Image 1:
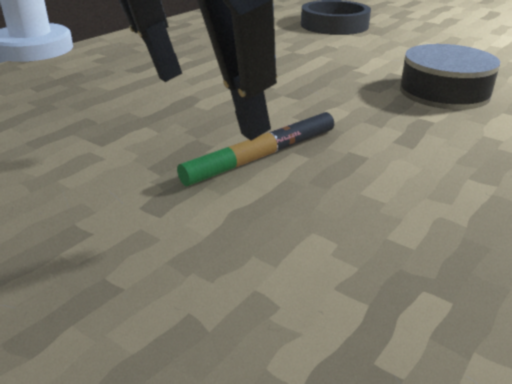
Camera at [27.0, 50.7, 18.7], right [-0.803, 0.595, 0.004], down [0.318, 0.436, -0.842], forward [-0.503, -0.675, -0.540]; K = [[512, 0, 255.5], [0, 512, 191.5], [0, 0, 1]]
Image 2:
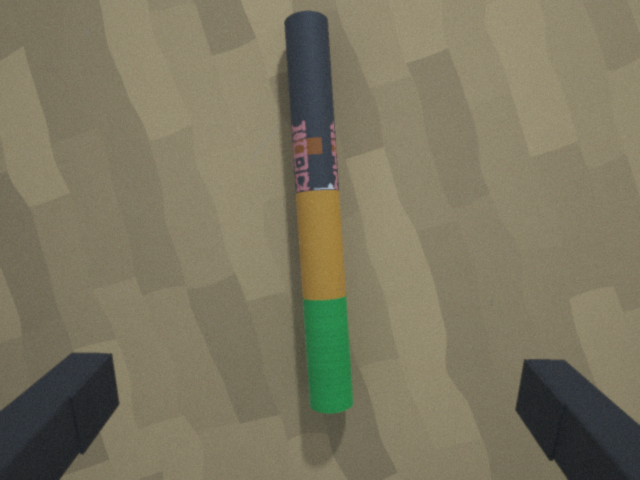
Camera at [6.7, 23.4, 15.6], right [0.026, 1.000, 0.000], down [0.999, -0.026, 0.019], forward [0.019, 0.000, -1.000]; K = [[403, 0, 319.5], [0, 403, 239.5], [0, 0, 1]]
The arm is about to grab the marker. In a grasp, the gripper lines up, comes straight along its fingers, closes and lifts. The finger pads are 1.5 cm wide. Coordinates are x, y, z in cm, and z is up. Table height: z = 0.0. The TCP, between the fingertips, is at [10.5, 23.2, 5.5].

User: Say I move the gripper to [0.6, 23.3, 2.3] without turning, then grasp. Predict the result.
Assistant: The fingers miss it, and close on air.

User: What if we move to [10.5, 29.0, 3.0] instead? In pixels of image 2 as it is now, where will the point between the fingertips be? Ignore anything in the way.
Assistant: [501, 348]

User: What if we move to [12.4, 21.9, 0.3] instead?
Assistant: [285, 382]
